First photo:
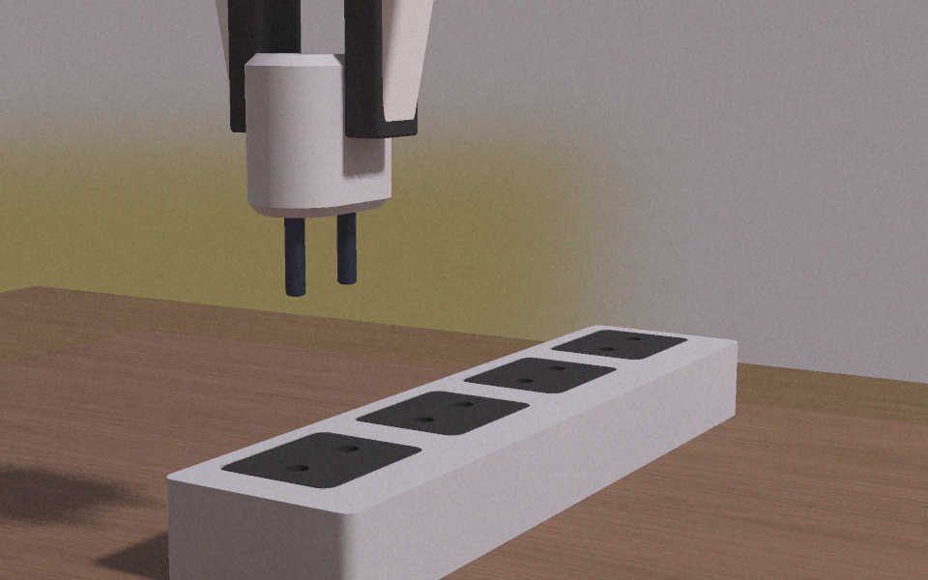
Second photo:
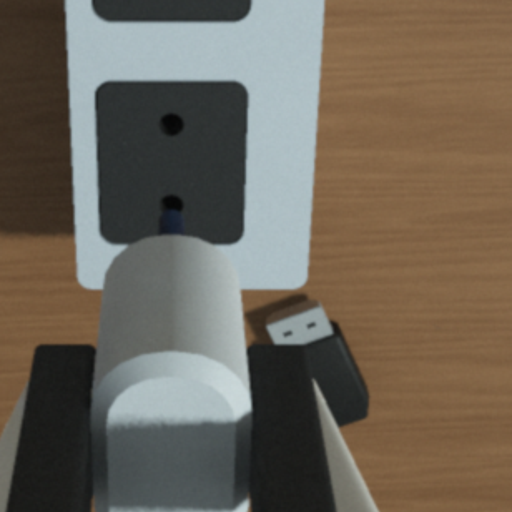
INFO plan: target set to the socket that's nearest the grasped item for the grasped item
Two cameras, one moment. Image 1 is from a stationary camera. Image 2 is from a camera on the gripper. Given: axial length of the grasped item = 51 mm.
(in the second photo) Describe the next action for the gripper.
It's lined up and straight, so push it straight in.

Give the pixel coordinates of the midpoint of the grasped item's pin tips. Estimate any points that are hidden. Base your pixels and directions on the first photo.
(321, 289)

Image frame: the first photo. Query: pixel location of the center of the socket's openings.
(323, 458)

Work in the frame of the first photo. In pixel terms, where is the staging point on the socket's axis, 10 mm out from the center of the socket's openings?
(322, 414)

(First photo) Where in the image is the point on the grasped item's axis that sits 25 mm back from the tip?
(320, 176)

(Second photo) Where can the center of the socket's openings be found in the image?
(171, 165)

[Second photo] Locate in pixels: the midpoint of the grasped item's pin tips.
(171, 265)

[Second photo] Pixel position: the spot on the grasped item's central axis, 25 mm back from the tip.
(171, 352)

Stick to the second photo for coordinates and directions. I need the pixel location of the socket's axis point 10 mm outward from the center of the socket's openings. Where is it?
(171, 189)

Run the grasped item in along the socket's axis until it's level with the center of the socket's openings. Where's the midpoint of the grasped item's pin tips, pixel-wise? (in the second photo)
(171, 164)

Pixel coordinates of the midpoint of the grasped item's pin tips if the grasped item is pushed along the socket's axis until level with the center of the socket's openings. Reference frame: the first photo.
(323, 458)

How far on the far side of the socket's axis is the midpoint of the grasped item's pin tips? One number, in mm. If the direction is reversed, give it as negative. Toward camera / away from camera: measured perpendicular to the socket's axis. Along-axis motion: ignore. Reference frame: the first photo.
0.3
